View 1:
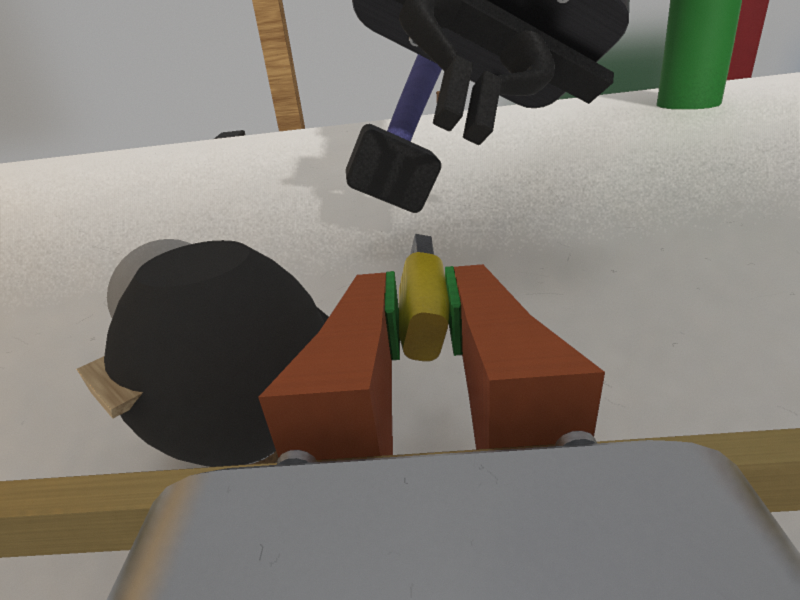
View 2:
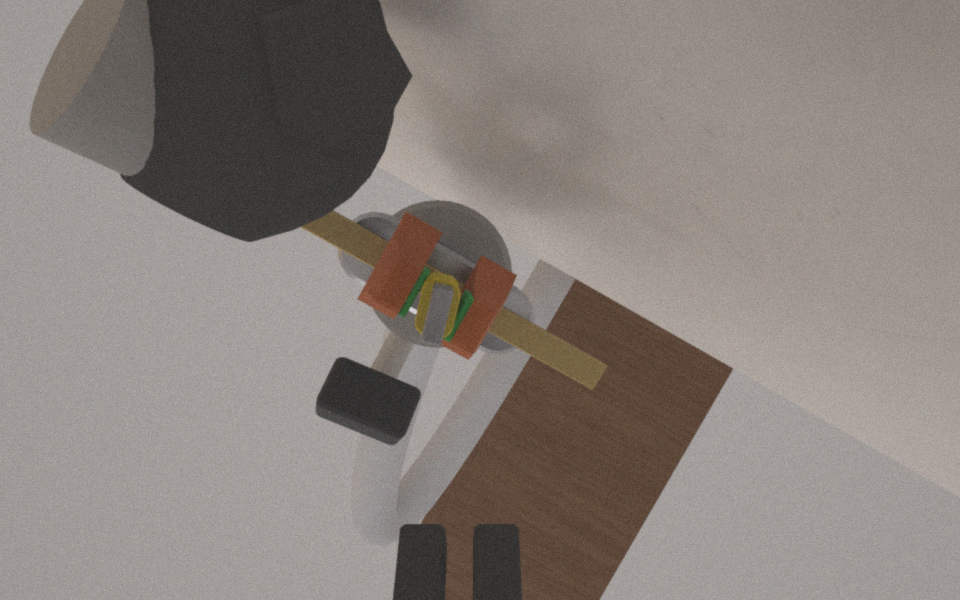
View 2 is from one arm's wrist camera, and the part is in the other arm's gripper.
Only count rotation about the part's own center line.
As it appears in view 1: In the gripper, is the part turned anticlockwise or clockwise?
Clockwise
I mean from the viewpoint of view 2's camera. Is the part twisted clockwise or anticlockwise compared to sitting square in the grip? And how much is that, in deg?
Anticlockwise, 16°
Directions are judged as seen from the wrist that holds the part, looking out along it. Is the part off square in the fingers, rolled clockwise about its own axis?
Yes
